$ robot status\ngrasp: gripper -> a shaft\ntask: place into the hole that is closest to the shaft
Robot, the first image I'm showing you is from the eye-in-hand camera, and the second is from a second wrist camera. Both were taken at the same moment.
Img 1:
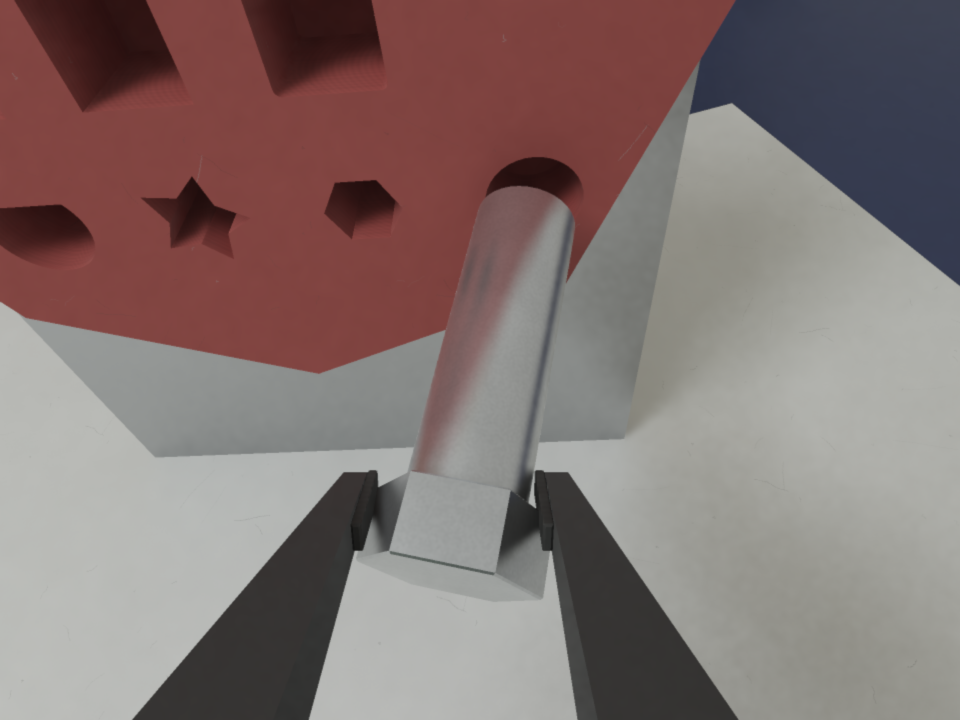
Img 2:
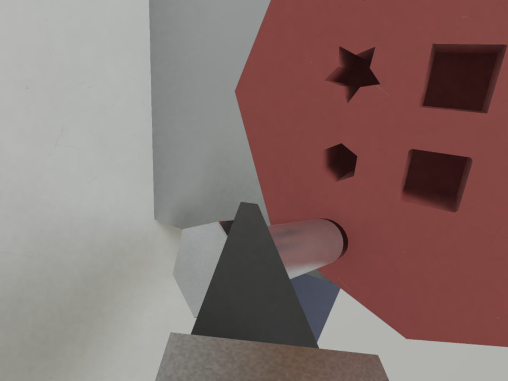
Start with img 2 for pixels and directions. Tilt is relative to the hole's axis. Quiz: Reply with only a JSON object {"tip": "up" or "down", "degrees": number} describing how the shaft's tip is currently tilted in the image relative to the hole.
{"tip": "down", "degrees": 13}

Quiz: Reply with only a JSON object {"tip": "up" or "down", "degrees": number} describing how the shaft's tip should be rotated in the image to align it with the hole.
{"tip": "up", "degrees": 13}

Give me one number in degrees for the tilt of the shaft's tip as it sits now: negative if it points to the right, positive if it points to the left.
-8°

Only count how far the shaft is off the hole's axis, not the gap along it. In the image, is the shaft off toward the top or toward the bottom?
Top

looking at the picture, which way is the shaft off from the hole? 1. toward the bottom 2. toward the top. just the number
2
